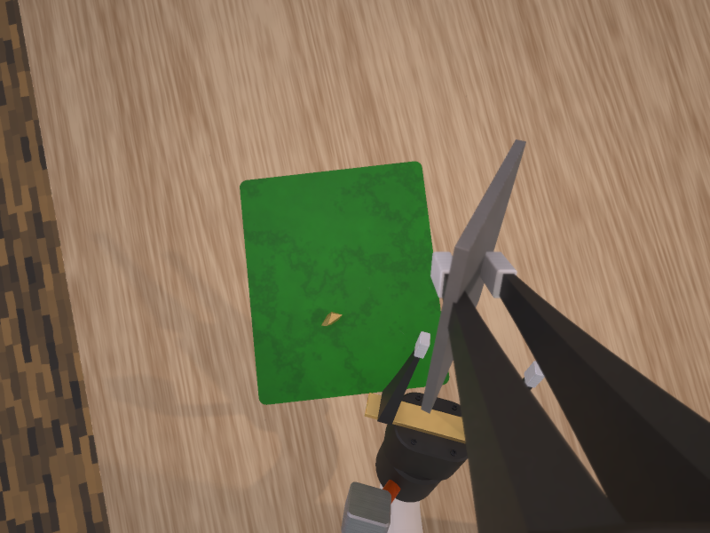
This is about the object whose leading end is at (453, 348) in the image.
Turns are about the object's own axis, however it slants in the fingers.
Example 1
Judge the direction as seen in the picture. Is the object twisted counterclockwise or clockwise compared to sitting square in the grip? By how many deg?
Clockwise, 28.9°
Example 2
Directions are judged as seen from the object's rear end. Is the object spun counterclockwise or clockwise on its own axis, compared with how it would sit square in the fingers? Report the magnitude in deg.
Clockwise, 28.9°
